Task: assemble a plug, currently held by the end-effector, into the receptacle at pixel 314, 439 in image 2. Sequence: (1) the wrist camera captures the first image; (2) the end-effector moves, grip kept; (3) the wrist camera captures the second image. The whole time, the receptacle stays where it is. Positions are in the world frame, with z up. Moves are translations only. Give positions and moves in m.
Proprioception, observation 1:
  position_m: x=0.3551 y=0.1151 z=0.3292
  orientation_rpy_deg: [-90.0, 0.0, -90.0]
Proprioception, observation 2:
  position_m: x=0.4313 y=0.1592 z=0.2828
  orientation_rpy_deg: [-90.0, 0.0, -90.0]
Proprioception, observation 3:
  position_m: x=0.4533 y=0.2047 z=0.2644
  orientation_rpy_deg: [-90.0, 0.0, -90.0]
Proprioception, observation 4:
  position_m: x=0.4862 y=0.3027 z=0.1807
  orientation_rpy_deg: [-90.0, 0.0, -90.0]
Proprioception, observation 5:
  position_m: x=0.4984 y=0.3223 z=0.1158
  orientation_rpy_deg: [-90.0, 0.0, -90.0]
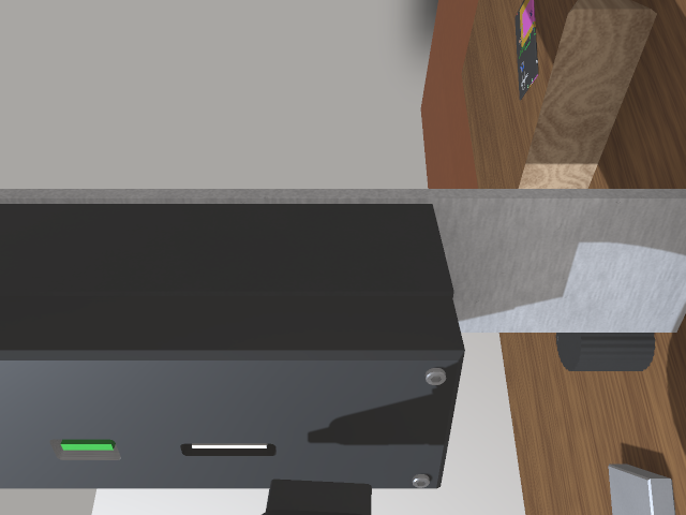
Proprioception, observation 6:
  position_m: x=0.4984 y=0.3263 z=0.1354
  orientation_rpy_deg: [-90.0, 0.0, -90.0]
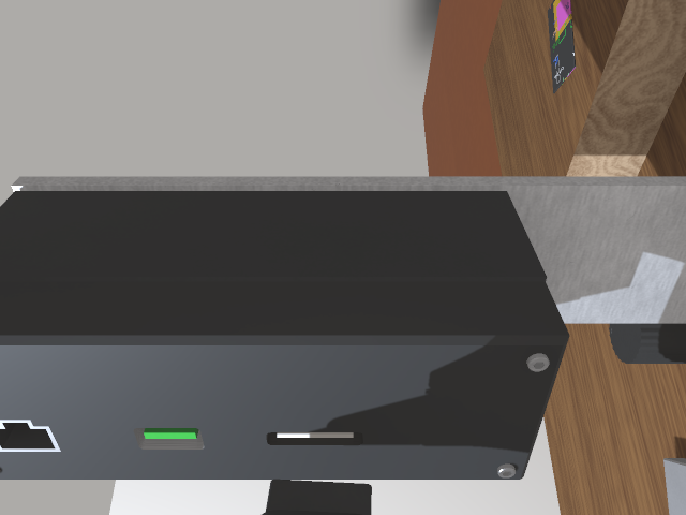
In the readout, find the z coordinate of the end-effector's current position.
0.1354
